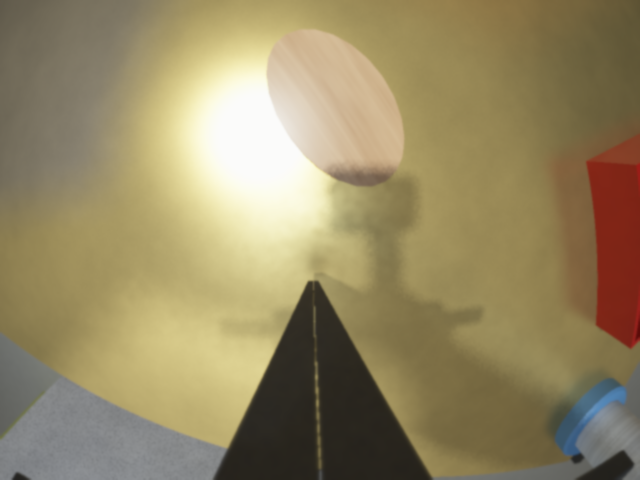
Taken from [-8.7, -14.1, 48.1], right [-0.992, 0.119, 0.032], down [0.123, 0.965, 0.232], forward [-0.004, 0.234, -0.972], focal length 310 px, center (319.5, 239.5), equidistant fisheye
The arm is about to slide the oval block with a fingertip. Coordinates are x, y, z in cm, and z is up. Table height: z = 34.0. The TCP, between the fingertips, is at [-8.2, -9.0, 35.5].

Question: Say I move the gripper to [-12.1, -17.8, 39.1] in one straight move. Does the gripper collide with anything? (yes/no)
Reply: no

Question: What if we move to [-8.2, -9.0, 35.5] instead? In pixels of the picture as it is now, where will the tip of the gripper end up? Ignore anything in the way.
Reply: [312, 287]

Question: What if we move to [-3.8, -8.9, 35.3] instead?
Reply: [218, 298]

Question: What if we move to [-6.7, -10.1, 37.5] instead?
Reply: [269, 285]
